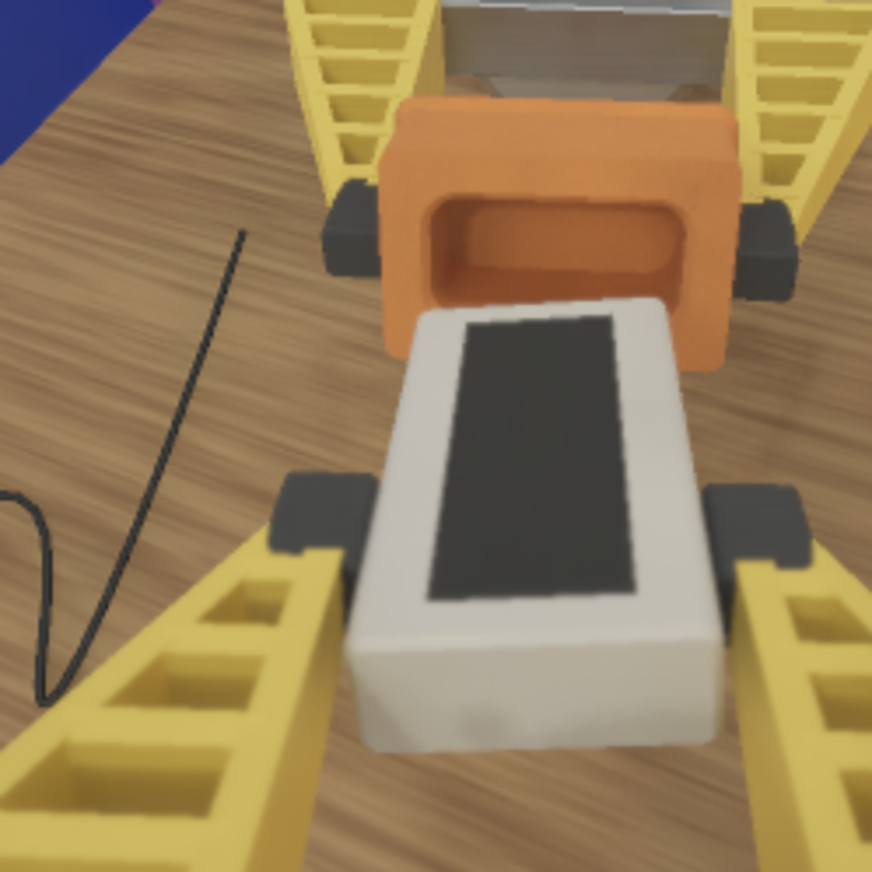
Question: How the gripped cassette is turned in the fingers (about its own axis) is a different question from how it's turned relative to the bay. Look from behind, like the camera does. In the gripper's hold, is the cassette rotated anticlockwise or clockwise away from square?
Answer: It's rotated anticlockwise by 5.3 degrees.
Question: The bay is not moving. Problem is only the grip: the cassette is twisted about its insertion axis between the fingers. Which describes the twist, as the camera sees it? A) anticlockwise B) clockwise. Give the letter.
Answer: A
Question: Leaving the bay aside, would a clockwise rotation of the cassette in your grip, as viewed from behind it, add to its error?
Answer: No
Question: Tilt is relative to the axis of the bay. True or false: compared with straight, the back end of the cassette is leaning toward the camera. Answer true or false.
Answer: false
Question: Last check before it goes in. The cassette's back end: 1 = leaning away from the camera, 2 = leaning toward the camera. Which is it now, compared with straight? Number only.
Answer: 1
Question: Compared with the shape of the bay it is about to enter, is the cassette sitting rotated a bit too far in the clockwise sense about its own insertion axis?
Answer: No
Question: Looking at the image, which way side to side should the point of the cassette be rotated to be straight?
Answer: Right
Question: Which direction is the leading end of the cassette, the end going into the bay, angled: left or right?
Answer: left
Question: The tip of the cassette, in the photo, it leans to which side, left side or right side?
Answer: left
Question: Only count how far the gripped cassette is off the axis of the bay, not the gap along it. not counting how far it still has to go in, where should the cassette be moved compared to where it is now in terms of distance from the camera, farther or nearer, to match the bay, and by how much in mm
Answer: nearer, 3 mm
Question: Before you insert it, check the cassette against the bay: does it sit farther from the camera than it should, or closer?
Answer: Farther
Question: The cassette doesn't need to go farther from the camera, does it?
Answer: No, it doesn't.
